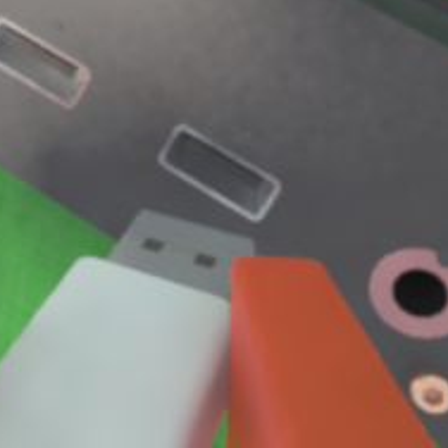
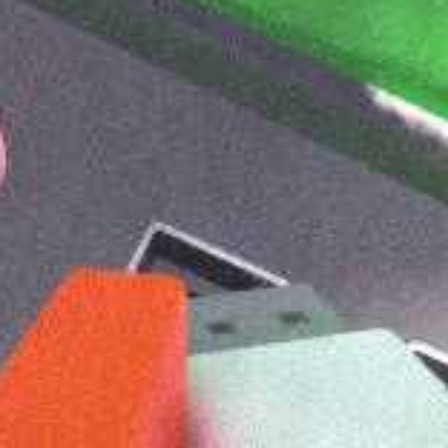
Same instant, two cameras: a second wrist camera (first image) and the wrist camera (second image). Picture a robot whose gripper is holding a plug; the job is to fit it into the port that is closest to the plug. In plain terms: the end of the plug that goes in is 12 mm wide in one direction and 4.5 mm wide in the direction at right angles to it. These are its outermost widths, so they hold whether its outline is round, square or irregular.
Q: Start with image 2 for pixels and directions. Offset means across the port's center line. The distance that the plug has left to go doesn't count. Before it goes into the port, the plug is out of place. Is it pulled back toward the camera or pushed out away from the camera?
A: Pulled back

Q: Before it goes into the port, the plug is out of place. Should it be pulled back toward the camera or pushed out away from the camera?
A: Pushed out

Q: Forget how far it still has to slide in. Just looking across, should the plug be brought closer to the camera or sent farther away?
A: farther away

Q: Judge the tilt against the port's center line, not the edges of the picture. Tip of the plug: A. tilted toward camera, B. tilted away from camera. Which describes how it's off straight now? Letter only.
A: B

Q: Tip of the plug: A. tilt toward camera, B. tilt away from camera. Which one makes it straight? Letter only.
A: A

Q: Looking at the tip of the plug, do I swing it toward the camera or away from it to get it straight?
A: Toward

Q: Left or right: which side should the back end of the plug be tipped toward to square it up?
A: Left

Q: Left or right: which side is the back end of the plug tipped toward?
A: Right

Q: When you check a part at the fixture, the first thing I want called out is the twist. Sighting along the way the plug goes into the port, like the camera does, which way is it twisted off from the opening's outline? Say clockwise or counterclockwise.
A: counterclockwise

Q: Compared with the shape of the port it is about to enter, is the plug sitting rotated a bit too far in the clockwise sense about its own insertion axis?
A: No

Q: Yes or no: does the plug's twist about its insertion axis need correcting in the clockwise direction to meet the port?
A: Yes

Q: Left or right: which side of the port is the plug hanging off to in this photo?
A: right

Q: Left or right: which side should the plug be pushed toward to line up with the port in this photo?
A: left
